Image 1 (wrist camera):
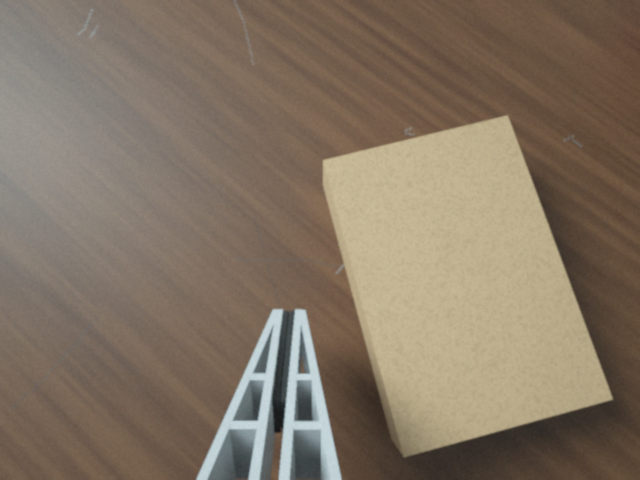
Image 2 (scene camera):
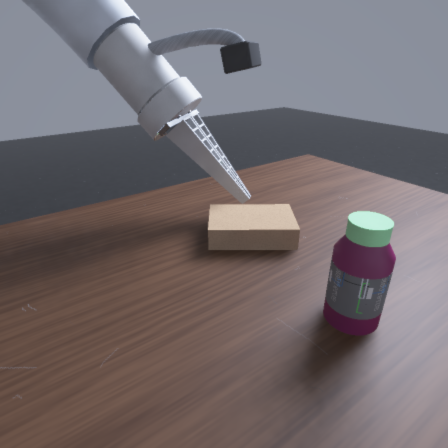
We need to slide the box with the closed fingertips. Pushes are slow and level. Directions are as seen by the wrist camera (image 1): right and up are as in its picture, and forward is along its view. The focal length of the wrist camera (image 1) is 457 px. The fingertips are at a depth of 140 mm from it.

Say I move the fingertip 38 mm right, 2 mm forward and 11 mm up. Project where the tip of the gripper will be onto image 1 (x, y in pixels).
(412, 289)

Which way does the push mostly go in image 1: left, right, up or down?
right

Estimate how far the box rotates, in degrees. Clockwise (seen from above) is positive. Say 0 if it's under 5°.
0
